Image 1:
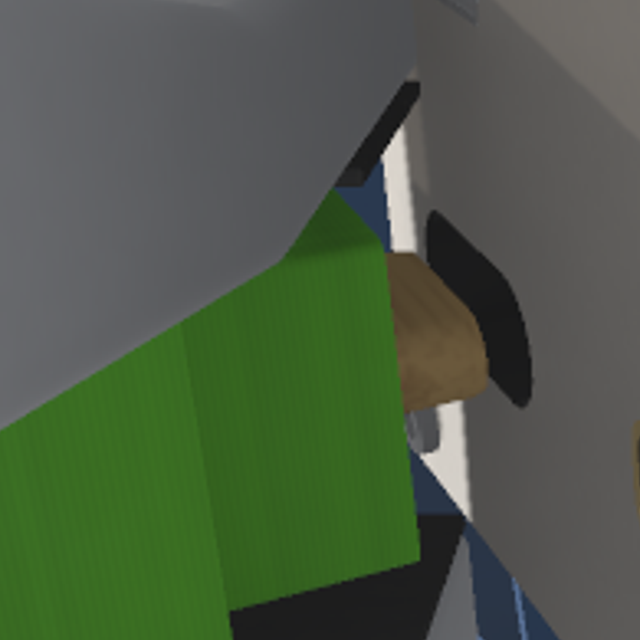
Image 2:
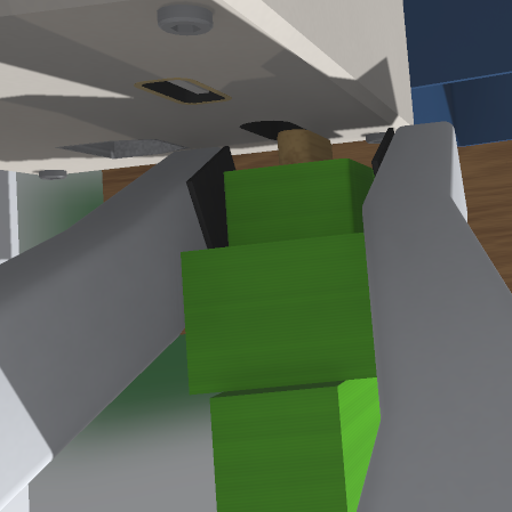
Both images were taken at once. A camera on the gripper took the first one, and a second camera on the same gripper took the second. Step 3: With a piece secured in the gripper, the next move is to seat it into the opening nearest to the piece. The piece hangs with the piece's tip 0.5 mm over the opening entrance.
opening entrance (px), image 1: (475, 306)
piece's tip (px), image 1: (445, 319)
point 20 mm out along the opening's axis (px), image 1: (113, 383)
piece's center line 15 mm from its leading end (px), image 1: (188, 374)
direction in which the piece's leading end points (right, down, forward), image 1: [0.89, -0.20, 0.41]
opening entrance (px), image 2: (280, 131)
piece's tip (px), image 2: (305, 137)
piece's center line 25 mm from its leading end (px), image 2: (317, 289)
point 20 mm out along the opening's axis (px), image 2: (289, 257)
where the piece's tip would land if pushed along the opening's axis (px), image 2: (305, 134)
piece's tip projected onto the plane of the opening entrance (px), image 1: (454, 317)
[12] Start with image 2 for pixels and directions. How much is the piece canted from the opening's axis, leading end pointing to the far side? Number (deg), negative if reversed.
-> 0
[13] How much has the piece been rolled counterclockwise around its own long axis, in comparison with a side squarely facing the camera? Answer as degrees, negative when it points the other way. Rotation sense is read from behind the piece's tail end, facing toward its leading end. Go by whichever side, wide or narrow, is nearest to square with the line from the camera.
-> +19
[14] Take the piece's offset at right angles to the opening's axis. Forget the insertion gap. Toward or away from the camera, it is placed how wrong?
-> Too far away from the camera
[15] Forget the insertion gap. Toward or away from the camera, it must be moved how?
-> Toward the camera
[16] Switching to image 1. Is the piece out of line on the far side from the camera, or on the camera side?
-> On the far side from the camera, 5 mm.
